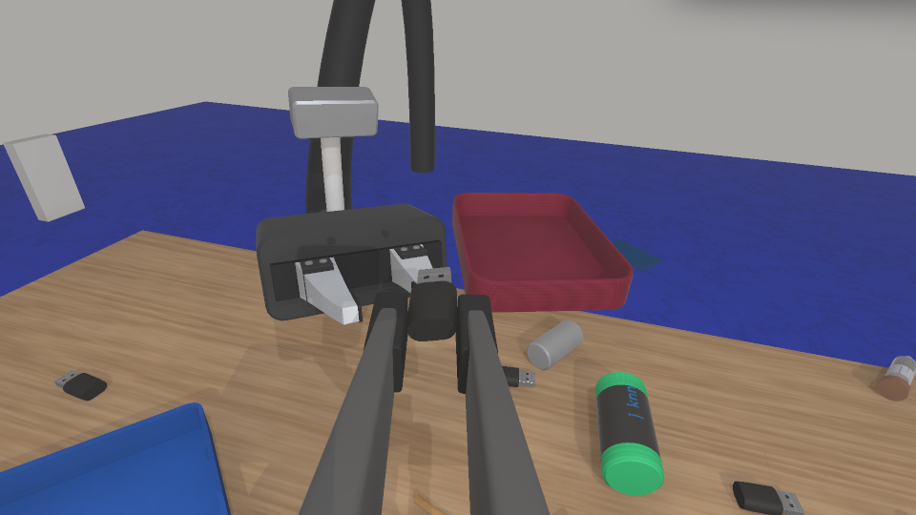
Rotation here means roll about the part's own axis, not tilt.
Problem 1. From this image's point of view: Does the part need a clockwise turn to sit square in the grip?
yes
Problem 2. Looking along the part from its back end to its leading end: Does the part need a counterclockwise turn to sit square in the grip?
no
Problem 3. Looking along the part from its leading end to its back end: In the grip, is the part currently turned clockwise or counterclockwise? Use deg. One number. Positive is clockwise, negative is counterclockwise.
9
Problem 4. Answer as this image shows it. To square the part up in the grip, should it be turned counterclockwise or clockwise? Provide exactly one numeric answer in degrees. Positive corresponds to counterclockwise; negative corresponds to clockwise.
-9
